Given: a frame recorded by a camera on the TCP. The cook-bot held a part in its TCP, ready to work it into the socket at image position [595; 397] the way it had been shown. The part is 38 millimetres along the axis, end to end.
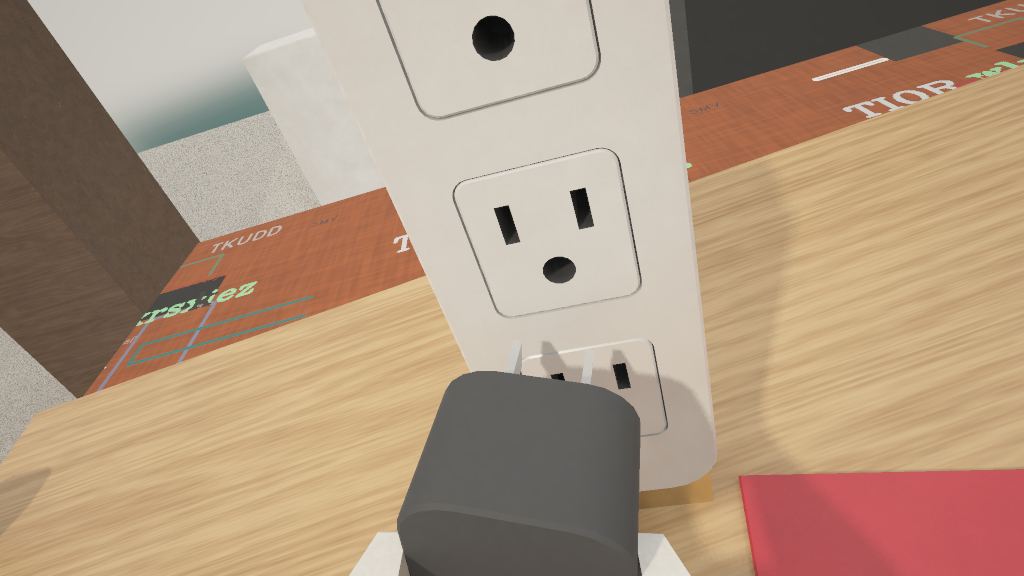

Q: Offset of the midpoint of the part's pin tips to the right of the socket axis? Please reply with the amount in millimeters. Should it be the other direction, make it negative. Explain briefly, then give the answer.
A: Tip at [552, 375], socket at [595, 397]
Gap along the axis ≈ 7.9 mm
Pushed straight in, it lands at [552, 346]
Its miss has a component of 40.7 px to the left
Scale that way ≈ 4.95 px/mm
Offset = 40.7 / 4.95 = 8.2 mm
=> -8.2
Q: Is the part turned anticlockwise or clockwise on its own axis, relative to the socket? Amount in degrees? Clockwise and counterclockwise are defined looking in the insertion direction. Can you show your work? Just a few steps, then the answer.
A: Across its tip, its midline runs from [514, 370] to [590, 380]
Matched to the socket, that would run from [516, 377] to [590, 373]
So it's rolled about 15° clockwise
=> Clockwise, 15 degrees
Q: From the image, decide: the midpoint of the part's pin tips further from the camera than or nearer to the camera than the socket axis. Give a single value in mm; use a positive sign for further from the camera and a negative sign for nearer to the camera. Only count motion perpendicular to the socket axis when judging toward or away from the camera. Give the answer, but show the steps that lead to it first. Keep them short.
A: Tip at [552, 375], socket at [595, 397]
Gap along the axis ≈ 7.9 mm
Pushed straight in, it lands at [552, 346]
Its miss has a component of 53.1 px nearer to the camera
Scale that way ≈ 3.48 px/mm
Offset = 53.1 / 3.48 = 15.3 mm
=> -15.3
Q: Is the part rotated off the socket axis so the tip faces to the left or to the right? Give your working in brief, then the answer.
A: Tip at [552, 375]
30 mm back along its center line: [523, 528]
If it were straight, that would be at [553, 528]
The difference has a component of 30.4 px to the left
At about 6.98 px/mm, that's 30.4 / 6.98 = 4.4 mm
Its back end leans asin(4.4 / 30) = 8° that way, so its tip points to the right
=> Right
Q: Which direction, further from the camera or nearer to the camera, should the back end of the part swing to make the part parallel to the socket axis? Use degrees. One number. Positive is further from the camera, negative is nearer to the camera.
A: -1
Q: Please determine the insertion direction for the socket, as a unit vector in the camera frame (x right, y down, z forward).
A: [0.05, -0.60, 0.80]
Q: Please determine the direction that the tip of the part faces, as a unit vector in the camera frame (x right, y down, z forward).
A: [0.19, -0.62, 0.76]
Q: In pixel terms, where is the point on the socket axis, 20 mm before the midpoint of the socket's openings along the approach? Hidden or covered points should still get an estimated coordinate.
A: [603, 481]
